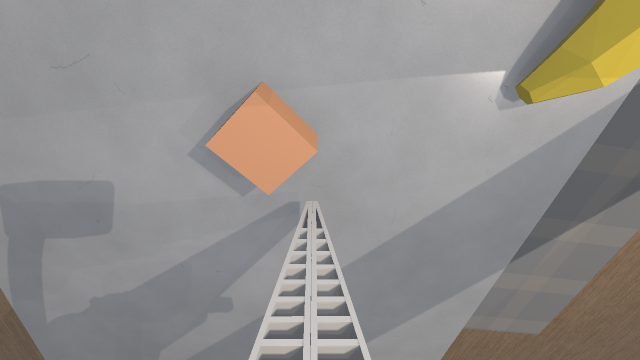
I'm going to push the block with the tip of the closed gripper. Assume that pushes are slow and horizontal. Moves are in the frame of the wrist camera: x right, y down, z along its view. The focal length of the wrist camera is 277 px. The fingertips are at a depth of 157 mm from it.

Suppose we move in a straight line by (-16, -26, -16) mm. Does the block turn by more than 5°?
No.

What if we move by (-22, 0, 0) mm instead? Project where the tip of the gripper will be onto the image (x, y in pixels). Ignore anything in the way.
(273, 212)

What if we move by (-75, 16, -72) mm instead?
(60, 292)
